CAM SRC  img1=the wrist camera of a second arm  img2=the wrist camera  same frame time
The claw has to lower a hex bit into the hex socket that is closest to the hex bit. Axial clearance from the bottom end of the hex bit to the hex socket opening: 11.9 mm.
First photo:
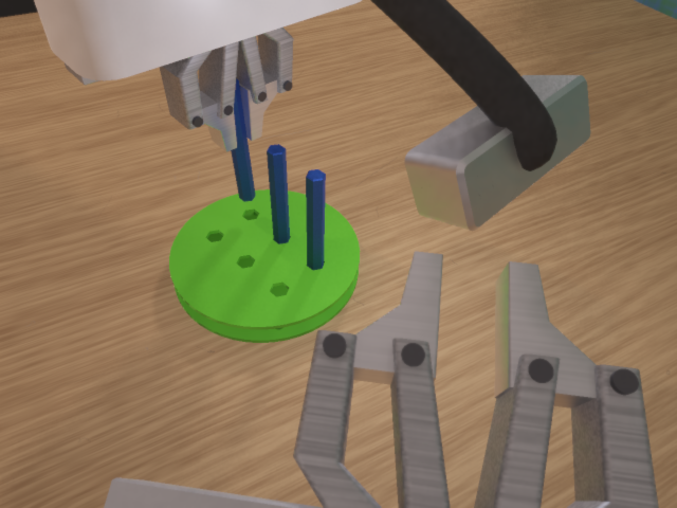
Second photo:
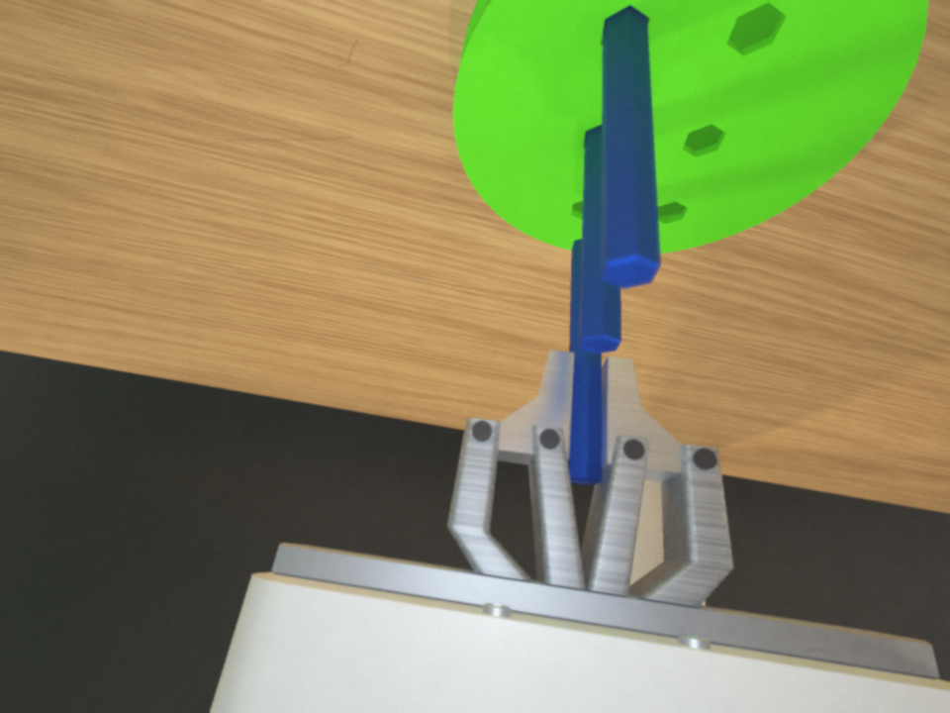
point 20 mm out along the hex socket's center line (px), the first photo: [247, 185]
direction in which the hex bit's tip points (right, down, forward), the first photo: [0.00, 0.70, 0.72]
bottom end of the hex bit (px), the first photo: [247, 197]
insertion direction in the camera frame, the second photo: [0.12, -0.91, 0.39]
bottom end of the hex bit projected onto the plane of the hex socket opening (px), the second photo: [586, 211]
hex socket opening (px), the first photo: [250, 214]
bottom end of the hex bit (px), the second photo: [585, 244]
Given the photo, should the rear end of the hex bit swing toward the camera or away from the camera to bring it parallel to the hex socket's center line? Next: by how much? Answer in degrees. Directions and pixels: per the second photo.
toward, 2 deg
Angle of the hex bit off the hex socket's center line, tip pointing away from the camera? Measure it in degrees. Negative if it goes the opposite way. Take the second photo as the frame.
-2
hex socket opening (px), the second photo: [586, 210]
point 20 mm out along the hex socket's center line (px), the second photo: [584, 266]
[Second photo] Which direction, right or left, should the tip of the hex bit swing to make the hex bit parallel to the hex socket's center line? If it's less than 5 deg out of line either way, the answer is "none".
none
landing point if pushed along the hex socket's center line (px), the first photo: [249, 214]
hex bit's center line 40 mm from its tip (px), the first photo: [236, 131]
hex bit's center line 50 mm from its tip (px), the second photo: [584, 414]
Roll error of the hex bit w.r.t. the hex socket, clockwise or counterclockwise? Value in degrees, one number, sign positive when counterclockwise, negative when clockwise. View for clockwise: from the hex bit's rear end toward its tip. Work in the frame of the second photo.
-3
